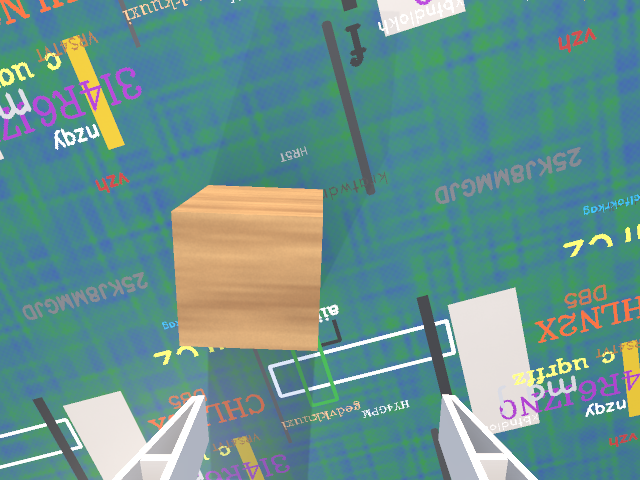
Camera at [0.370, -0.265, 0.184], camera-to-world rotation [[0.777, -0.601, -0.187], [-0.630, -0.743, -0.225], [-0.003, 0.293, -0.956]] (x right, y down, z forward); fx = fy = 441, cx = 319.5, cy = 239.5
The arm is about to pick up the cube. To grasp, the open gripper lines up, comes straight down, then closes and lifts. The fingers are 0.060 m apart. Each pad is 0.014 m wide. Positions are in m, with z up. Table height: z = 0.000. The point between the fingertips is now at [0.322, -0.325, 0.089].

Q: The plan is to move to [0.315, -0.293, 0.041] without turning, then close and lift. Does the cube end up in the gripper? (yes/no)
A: yes

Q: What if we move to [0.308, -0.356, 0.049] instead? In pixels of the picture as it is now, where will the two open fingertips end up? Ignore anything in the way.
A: [265, 417] and [429, 416]

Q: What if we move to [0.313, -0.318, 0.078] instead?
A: [173, 391] and [387, 391]

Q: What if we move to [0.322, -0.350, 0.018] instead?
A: [287, 340] and [428, 340]

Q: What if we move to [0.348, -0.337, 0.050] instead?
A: [315, 319] and [493, 318]

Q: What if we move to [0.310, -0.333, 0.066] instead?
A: [214, 403] and [403, 402]

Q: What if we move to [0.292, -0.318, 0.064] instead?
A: [144, 398] and [331, 398]
